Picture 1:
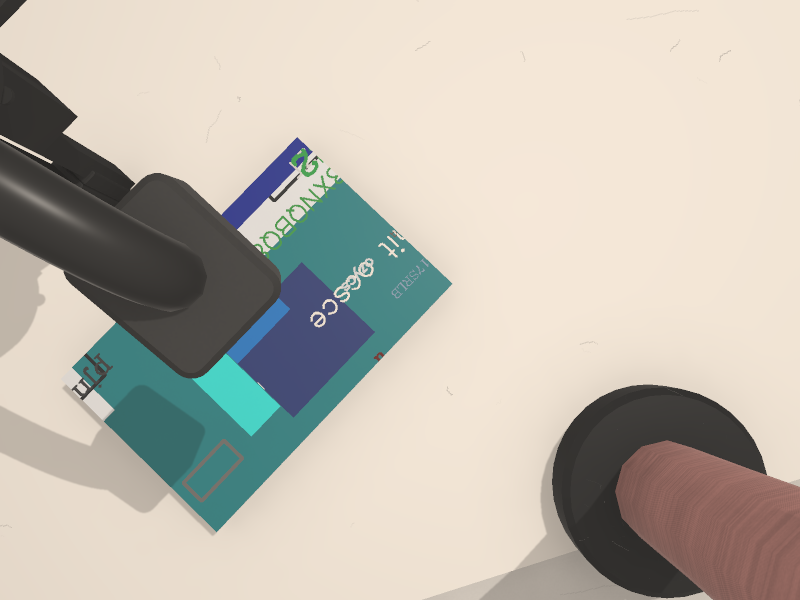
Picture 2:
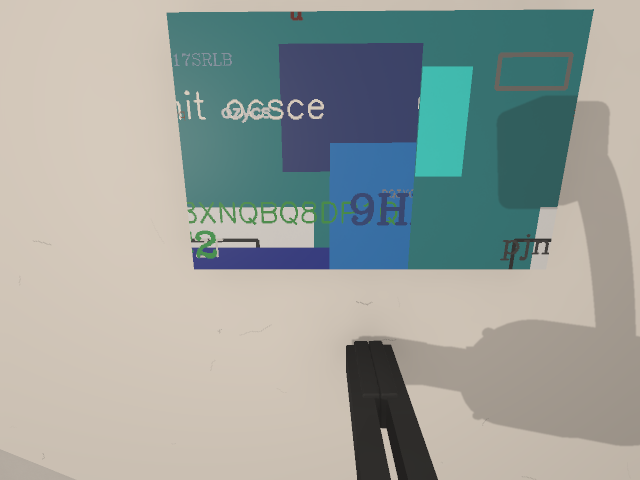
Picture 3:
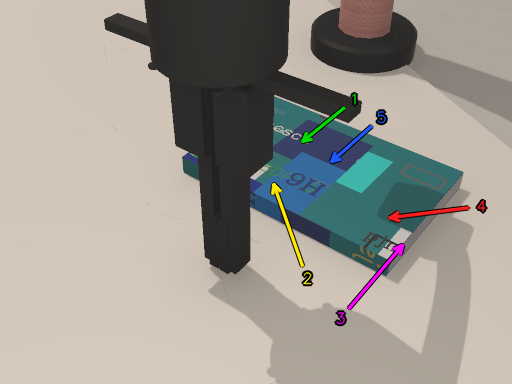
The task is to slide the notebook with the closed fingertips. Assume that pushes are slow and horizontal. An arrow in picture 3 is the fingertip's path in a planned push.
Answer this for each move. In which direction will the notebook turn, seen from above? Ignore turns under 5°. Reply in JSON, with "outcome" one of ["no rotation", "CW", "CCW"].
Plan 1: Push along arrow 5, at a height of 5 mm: {"outcome": "no rotation"}
